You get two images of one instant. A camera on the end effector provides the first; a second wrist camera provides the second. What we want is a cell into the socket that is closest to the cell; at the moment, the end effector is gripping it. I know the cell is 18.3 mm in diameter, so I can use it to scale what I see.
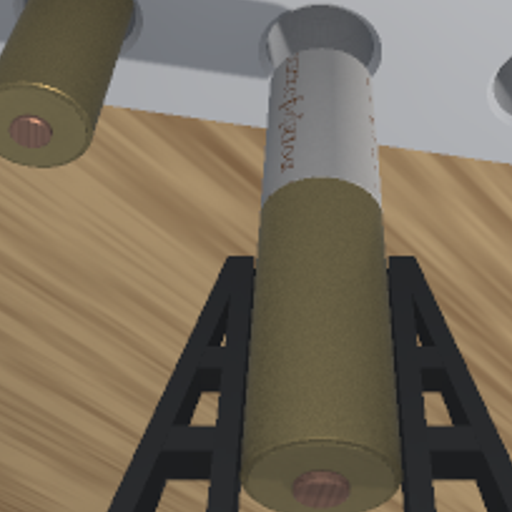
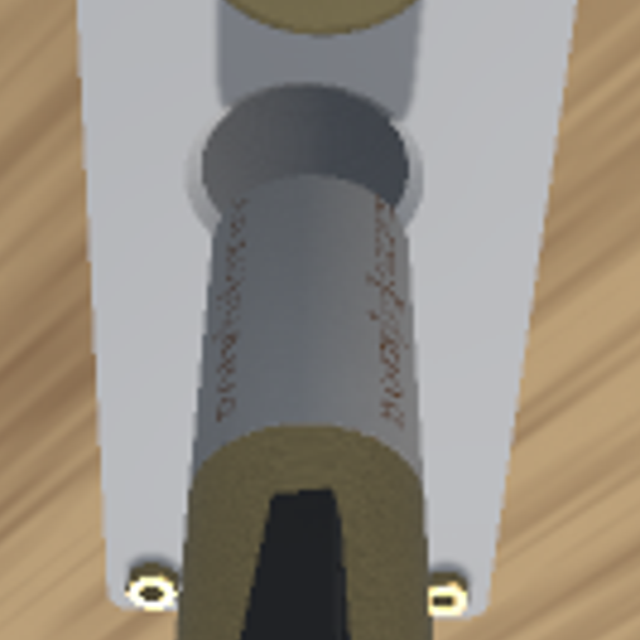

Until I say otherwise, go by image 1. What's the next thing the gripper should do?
It's lined up and straight, so guide it straight in.
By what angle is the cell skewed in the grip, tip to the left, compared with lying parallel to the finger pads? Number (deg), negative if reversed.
0
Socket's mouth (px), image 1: (320, 53)
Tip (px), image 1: (321, 86)
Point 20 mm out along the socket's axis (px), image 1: (320, 130)
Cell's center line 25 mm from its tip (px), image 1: (321, 197)
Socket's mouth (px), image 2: (304, 180)
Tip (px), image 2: (310, 250)
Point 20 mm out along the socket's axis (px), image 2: (301, 328)
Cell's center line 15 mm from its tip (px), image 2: (308, 370)
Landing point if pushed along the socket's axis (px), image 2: (311, 181)
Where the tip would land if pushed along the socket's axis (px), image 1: (321, 50)
